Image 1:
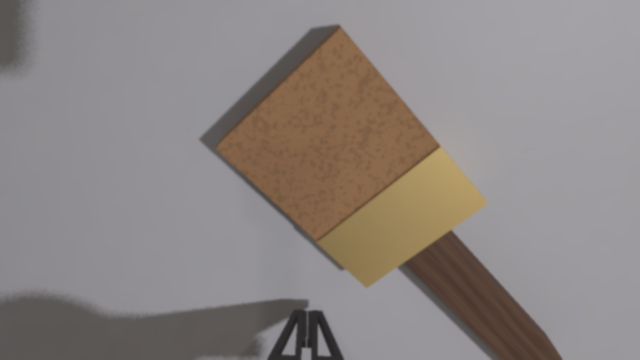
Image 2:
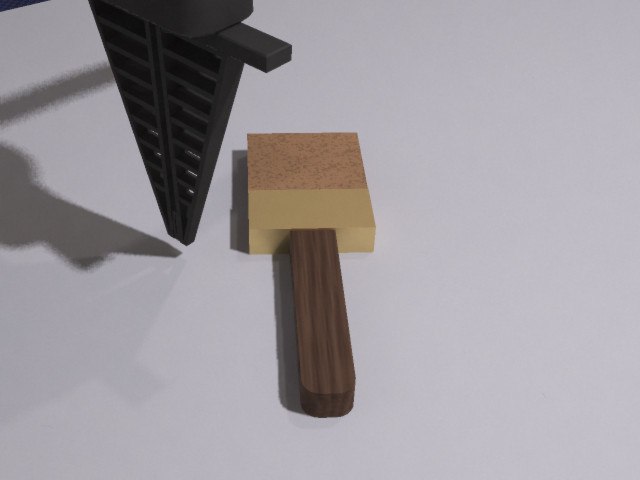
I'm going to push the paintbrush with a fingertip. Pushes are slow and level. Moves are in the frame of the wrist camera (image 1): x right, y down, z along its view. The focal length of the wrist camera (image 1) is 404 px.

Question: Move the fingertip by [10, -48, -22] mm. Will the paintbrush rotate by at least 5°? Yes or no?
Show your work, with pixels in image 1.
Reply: The push goes from [307, 314] to [335, 191].
In image 1, it goes mostly up.
The center of mass is at [405, 222].
The push's line passes left of the center of mass.
Pushing up, left of the center of mass, turns it clockwise.
Answer: Yes

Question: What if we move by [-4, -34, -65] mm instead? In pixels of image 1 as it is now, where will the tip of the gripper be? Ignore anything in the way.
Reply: [281, 259]

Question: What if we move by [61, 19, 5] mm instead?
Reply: [462, 356]
